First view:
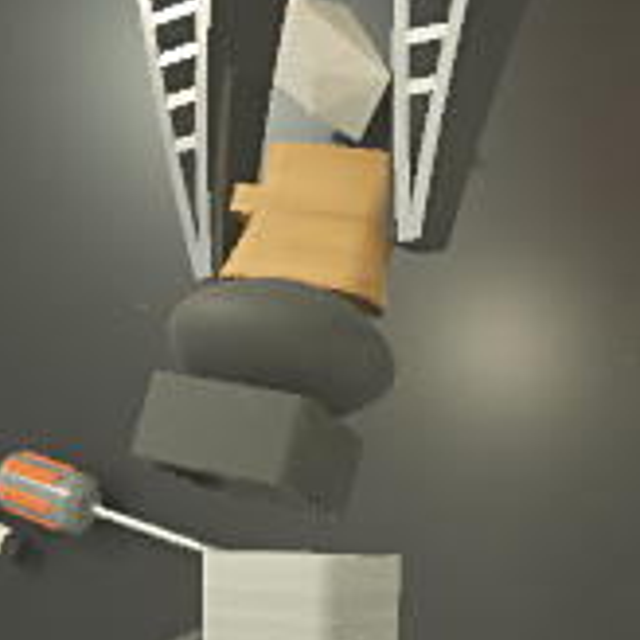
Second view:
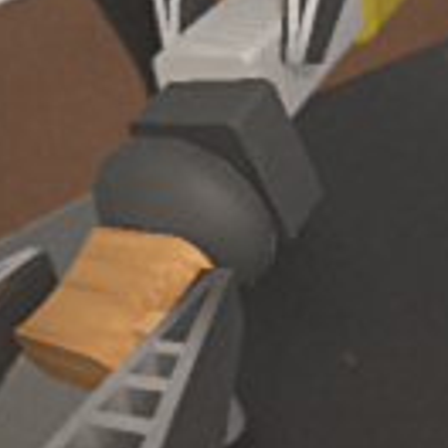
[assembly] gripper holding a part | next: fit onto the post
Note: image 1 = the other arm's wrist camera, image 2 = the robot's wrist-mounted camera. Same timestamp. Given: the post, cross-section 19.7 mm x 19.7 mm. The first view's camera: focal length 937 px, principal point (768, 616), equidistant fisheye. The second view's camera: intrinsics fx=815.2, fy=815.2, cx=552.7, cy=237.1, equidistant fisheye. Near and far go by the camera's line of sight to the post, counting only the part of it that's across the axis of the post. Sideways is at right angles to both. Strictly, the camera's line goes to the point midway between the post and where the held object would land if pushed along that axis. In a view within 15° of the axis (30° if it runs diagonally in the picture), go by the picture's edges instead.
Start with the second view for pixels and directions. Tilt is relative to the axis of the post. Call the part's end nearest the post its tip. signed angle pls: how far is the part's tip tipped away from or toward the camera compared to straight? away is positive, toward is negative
-12°
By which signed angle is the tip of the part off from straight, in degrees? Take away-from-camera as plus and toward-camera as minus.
-12°
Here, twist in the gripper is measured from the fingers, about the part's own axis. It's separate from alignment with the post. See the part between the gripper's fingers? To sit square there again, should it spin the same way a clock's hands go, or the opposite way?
It should spin the same way as a clock's hands, by 11°.
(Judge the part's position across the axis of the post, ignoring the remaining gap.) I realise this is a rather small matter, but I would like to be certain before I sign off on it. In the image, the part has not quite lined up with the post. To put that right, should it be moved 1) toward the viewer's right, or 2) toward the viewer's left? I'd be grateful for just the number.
2
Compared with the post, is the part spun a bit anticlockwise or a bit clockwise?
anticlockwise
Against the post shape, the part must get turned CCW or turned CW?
CW
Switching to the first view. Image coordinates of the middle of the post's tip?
(304, 554)
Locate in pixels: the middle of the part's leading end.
(241, 489)
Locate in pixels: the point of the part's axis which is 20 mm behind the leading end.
(282, 344)
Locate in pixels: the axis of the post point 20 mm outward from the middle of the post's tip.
(315, 394)
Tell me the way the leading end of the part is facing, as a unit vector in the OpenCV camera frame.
[-0.20, 0.98, -0.08]
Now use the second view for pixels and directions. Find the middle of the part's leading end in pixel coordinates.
(244, 137)
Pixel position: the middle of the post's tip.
(209, 105)
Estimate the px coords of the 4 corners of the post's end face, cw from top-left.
(151, 54), (247, 57), (267, 157), (175, 149)
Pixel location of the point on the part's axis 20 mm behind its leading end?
(176, 223)
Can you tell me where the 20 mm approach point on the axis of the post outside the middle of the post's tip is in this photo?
(150, 170)
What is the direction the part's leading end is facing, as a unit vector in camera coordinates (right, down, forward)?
[0.29, -0.70, 0.65]
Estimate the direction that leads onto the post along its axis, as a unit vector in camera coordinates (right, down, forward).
[0.15, -0.62, 0.77]
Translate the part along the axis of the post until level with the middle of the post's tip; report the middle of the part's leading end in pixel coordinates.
(264, 112)
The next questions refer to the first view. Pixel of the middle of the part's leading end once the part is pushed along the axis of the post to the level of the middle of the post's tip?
(237, 551)
